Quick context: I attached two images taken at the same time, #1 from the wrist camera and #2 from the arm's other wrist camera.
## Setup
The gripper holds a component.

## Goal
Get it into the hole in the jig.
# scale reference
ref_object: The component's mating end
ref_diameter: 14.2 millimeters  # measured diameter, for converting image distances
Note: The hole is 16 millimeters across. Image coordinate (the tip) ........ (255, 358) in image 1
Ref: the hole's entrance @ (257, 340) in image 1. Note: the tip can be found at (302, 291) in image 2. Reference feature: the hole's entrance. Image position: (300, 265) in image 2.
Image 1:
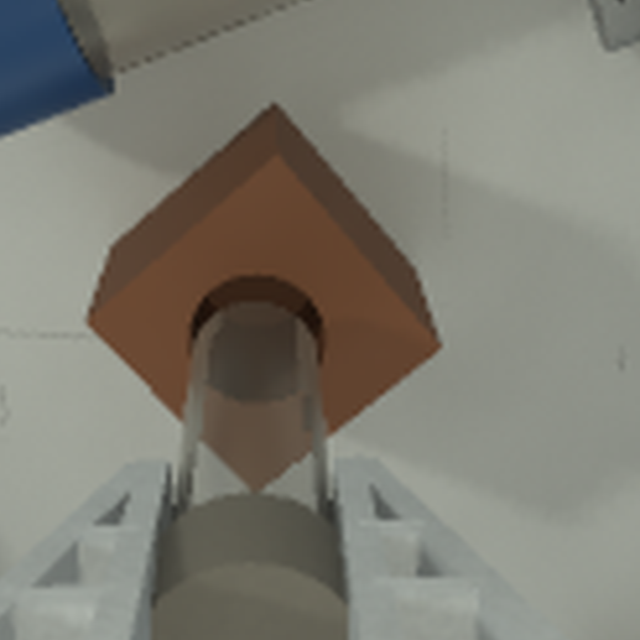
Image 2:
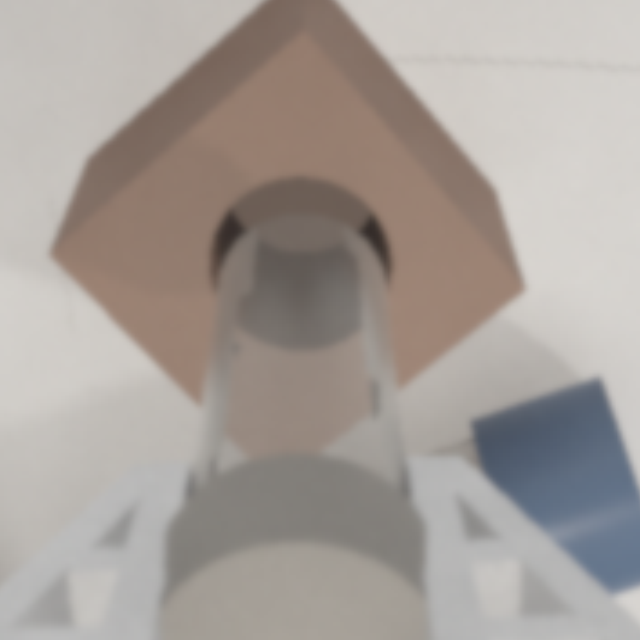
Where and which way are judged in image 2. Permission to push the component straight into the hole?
Yes. It's lined up and straight, so push it straight in.
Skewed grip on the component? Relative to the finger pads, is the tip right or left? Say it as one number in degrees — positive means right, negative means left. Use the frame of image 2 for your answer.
0
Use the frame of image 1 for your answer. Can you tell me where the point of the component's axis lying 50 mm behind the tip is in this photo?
(252, 578)
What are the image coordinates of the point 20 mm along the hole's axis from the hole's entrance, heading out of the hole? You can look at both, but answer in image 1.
(256, 406)
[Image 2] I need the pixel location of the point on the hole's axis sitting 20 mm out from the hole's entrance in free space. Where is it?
(299, 349)
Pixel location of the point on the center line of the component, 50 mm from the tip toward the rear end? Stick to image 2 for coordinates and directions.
(298, 570)
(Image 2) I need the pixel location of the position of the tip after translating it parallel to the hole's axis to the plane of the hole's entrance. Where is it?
(302, 267)
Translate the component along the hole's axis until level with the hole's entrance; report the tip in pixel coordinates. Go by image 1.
(255, 339)
